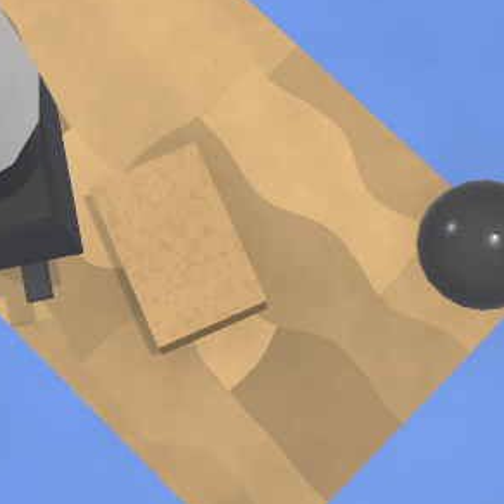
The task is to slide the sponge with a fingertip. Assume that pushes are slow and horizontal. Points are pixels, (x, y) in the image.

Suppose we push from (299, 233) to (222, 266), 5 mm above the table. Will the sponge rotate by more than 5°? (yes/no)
yes
